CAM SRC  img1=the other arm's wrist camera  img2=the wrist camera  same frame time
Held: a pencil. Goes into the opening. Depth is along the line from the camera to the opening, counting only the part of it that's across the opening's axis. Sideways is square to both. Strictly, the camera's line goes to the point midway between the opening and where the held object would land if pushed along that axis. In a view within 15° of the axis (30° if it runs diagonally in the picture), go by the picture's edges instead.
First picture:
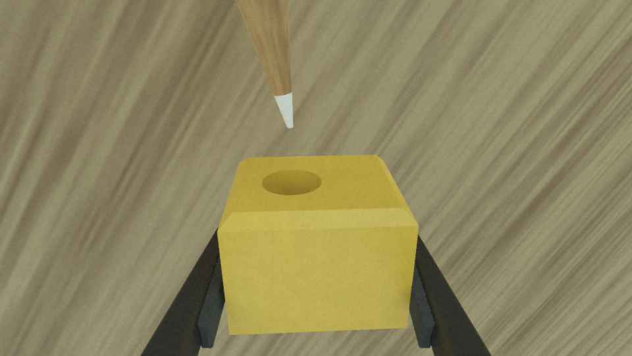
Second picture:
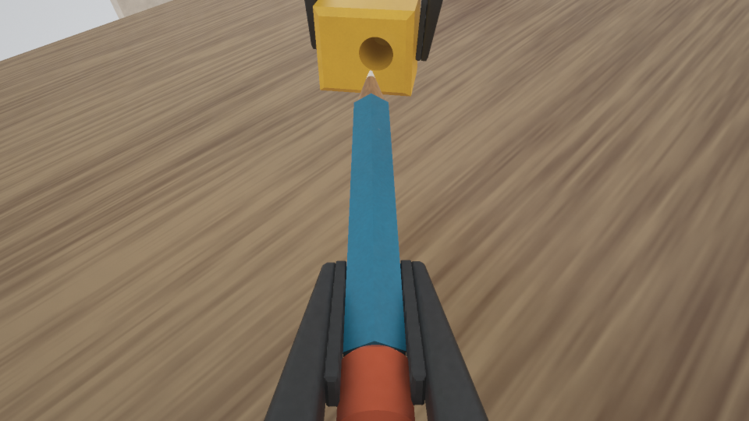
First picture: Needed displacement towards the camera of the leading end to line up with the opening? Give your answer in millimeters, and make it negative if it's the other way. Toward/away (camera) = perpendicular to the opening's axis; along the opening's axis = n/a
+2

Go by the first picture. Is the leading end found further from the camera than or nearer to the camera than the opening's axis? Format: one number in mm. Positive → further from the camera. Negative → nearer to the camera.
+2

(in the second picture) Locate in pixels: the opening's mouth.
[375, 54]

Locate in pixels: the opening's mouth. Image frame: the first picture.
[291, 181]

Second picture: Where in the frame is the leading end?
[370, 72]

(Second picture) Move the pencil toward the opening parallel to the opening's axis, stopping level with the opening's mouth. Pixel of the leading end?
[376, 59]

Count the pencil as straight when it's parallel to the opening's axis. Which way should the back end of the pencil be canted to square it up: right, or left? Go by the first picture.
It should be canted right.

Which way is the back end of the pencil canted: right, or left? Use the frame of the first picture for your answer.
It's canted left.

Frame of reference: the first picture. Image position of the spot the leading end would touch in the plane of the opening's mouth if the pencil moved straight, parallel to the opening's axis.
[291, 177]

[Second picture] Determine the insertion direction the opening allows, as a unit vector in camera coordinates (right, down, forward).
[0.16, -0.64, 0.75]

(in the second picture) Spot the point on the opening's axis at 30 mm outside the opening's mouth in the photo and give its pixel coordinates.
[358, 96]

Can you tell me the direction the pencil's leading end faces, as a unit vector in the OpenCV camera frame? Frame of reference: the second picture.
[-0.01, -0.65, 0.76]

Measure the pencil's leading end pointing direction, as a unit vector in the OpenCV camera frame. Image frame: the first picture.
[0.18, 0.89, 0.41]

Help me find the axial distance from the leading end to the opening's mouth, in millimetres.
10

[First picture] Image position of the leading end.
[290, 127]

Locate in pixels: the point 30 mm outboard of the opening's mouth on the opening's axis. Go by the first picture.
[286, 9]
